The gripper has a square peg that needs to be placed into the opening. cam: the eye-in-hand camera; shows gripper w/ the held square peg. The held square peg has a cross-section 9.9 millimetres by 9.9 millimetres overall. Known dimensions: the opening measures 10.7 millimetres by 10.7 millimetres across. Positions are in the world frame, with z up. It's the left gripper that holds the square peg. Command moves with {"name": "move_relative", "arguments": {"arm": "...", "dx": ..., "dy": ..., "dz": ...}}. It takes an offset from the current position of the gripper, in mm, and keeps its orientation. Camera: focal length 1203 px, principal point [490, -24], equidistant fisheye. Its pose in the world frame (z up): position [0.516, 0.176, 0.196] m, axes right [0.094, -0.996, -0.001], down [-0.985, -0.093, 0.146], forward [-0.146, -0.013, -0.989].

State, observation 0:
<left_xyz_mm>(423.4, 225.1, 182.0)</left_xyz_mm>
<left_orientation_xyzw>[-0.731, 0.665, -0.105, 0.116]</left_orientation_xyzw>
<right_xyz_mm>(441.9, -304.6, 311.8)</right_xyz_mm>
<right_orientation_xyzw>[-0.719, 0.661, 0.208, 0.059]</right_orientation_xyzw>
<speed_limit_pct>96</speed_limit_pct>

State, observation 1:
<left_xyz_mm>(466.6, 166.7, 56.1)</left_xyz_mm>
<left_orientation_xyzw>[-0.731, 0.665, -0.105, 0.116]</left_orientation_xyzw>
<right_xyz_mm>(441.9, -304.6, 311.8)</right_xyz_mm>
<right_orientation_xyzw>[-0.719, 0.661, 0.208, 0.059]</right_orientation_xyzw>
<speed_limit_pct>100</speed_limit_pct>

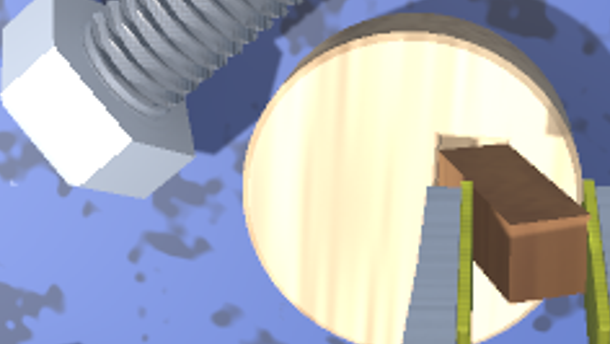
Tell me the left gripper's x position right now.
466.6

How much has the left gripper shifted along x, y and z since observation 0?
(43.2, -58.4, -125.9)

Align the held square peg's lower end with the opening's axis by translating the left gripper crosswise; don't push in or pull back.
{"name": "move_relative", "arguments": {"arm": "left", "dx": -5.8, "dy": 0.1, "dz": 0.0}}
